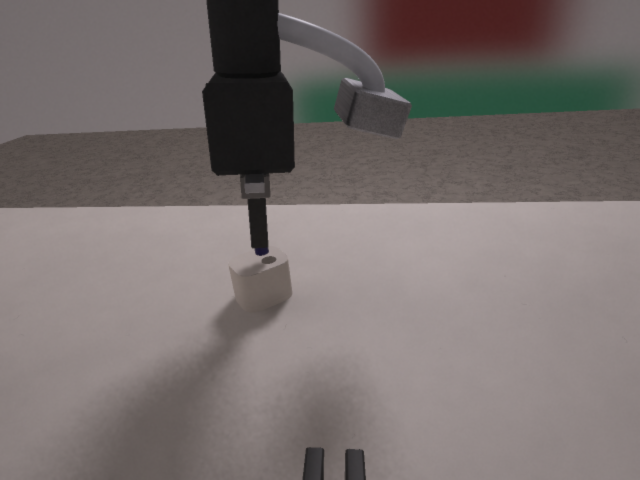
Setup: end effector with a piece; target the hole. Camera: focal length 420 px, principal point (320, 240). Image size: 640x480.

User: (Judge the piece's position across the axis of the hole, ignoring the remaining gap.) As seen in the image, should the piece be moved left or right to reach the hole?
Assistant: Right

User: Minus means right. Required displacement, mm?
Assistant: -4.1 mm
